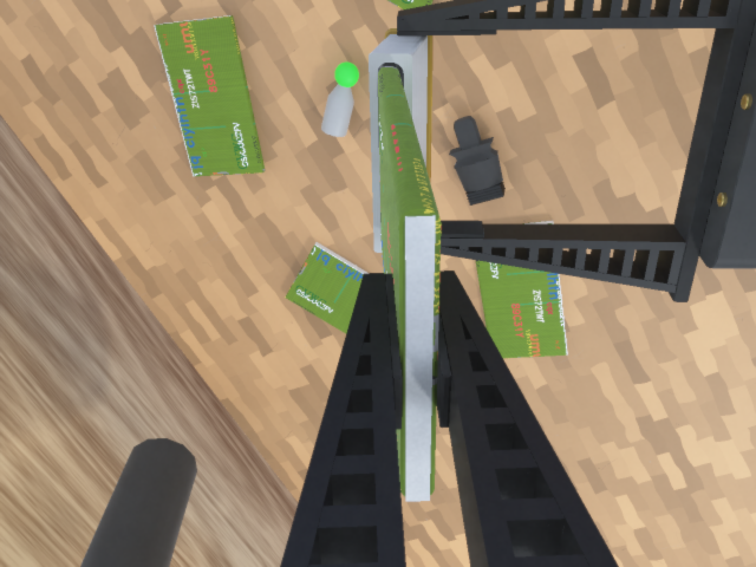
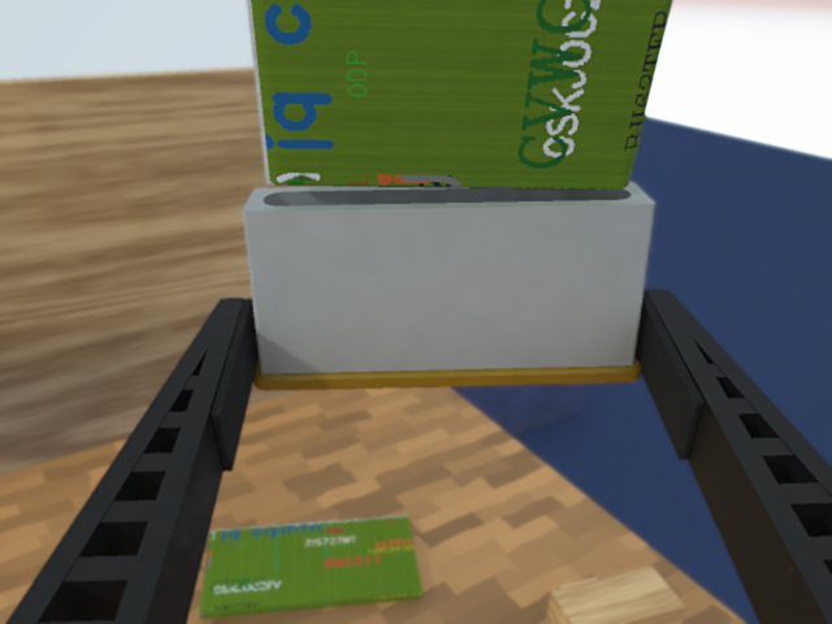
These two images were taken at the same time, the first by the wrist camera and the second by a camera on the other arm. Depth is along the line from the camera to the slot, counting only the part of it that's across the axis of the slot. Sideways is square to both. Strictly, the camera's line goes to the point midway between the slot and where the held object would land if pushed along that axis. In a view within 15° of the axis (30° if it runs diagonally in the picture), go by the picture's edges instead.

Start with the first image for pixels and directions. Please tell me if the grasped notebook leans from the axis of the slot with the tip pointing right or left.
Left

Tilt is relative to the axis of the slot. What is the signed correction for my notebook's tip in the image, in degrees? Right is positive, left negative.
11°

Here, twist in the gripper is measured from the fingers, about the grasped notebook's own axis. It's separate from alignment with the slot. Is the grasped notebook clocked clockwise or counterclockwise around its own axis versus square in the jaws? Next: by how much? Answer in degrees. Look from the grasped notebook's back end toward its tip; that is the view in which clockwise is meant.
0°

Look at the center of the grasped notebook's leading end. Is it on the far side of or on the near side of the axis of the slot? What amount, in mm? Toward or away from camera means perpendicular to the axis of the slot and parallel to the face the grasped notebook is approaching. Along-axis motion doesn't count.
Near side, 0.3 mm

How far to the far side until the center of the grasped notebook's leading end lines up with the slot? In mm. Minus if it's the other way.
0.3

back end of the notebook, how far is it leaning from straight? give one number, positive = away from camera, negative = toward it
-9°

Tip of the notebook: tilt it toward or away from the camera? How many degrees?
Toward, 9°
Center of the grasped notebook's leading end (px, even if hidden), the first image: [389, 163]
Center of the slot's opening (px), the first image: [391, 161]
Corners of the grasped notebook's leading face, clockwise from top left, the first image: [379, 68], [397, 67], [398, 247], [382, 247]
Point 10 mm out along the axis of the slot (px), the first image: [385, 172]
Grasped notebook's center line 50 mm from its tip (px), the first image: [398, 223]
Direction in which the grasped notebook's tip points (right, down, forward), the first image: [-0.03, -0.47, 0.88]
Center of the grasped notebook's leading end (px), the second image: [449, 179]
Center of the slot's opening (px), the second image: [447, 195]
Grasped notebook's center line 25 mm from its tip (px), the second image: [459, 35]
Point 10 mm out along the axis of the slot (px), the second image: [447, 138]
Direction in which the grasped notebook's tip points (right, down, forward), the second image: [-0.03, 0.77, 0.64]
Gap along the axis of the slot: 2.9 mm
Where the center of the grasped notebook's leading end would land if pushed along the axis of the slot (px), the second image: [449, 195]
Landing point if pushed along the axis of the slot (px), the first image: [391, 160]
